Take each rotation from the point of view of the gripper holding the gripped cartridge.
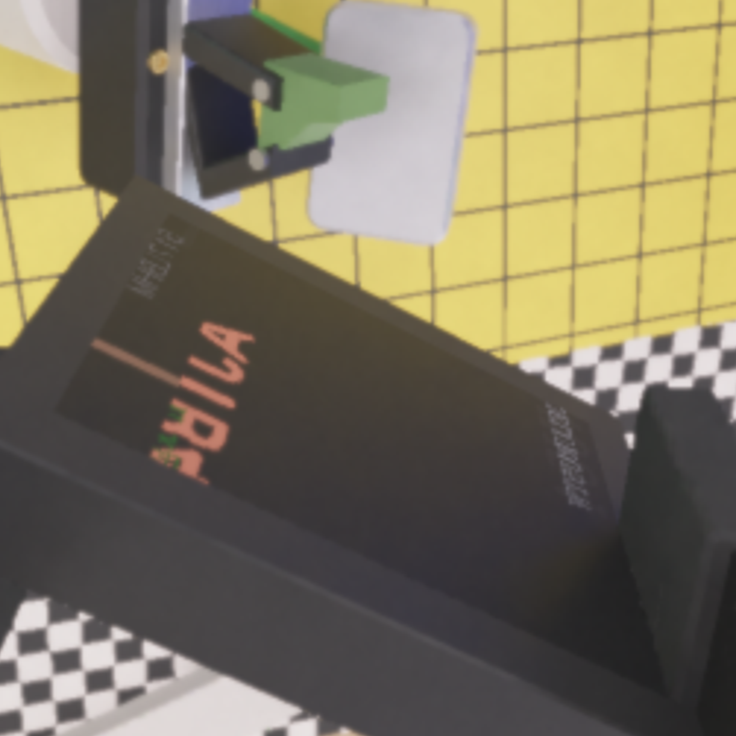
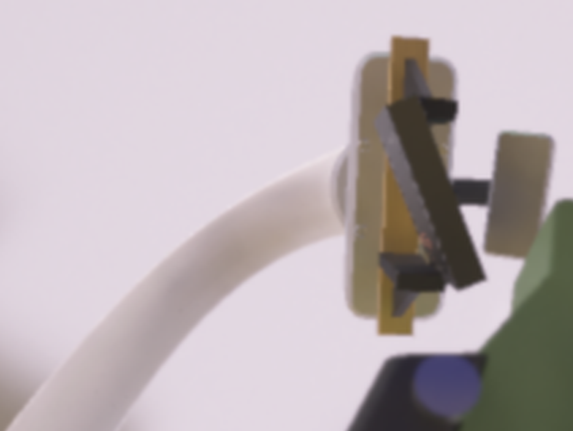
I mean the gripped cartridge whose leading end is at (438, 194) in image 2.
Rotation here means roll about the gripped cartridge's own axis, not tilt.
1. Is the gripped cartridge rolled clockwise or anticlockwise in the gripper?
clockwise
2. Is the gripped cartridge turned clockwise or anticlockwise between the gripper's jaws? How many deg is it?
clockwise, 25°
